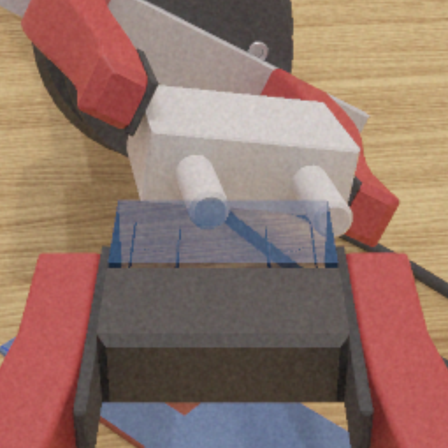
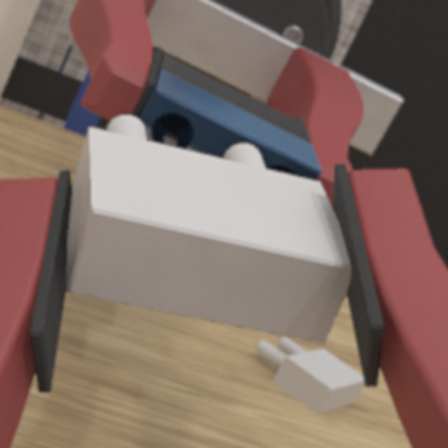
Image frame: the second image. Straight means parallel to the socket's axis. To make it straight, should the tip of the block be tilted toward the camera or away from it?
The tip should be tilted 10° away from the camera.
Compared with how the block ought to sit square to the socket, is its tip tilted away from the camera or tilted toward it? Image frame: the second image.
Toward it
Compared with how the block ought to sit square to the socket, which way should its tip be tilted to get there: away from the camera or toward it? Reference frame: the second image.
Away from the camera
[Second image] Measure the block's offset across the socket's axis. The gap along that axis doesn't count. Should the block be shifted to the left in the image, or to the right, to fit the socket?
It should be shifted to the right.
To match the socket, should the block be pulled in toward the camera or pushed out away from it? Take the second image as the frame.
Pushed out
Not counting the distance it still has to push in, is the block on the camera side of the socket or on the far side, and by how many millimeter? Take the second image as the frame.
On the camera side, 3.3 mm.
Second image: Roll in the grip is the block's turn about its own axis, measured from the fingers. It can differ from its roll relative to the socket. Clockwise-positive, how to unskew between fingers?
-19°
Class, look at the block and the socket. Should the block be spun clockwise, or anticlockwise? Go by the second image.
clockwise
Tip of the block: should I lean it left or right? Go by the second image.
Right.
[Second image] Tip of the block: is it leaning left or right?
Left.
